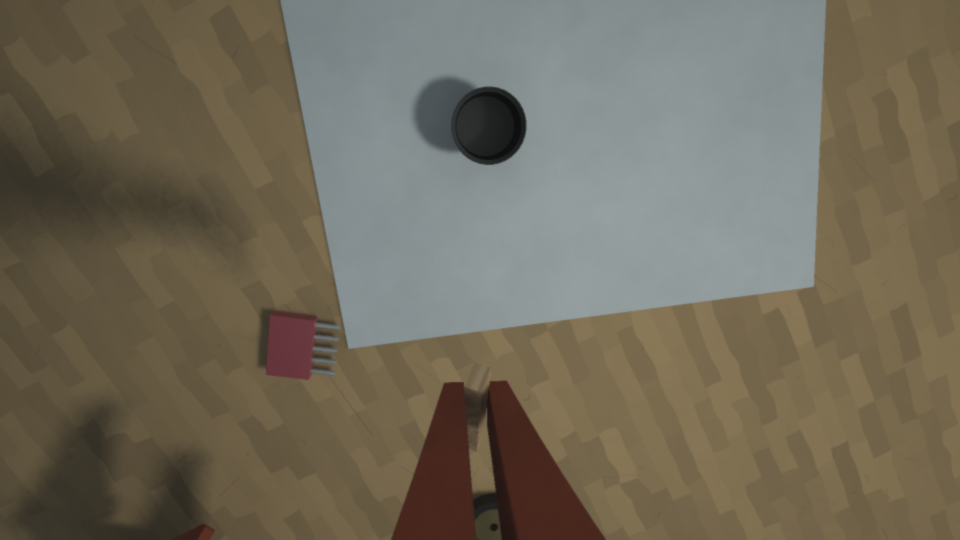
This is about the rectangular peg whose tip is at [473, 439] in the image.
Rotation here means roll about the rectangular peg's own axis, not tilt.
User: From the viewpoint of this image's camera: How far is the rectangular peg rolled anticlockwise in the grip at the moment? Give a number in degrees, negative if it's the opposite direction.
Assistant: -22

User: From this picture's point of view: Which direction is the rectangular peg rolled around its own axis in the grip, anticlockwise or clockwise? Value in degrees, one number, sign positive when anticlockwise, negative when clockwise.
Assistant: -22
